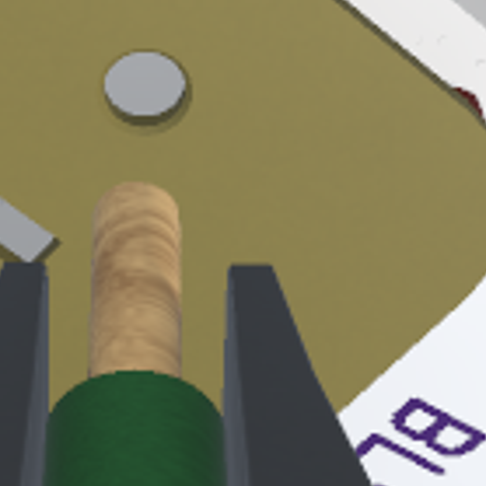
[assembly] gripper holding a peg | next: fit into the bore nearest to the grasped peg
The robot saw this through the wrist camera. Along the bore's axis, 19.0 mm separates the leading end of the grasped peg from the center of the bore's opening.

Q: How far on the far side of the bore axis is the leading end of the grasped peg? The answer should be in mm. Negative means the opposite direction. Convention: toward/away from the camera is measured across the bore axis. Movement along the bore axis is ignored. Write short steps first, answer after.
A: Tip at [136, 210], bore at [144, 92]
Gap along the axis ≈ 19.0 mm
Pushed straight in, it lands at [137, 92]
Its miss has a component of 0.1 px towards the camera
Scale that way ≈ 11.61 px/mm
Offset = 0.1 / 11.61 = 0.0 mm
Final answer: 0.0
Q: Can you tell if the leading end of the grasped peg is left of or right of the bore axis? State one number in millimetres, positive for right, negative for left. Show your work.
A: Tip at [136, 210], bore at [144, 92]
Gap along the axis ≈ 19.0 mm
Pushed straight in, it lands at [137, 92]
Its miss has a component of 7.3 px left
Scale that way ≈ 12.74 px/mm
Offset = 7.3 / 12.74 = 0.6 mm
Final answer: -0.6
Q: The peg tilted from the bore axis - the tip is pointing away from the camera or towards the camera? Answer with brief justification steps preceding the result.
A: If it were straight, the peg would be seen about 29° from end-on
It's seen about 37° from end-on
Its rear end leans 37 - 29 = 8° away from the camera, so its tip points towards the camera
Final answer: Towards
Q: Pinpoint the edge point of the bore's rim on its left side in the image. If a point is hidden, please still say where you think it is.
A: [103, 92]
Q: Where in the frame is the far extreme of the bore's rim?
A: [144, 129]
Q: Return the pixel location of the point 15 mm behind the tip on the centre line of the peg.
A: [135, 349]
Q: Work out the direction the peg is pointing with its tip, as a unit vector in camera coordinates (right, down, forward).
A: [0.03, -0.68, 0.73]
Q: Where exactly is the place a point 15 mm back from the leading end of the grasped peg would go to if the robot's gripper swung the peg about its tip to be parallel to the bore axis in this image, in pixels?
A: [135, 323]
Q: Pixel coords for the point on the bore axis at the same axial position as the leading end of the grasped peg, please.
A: [144, 210]
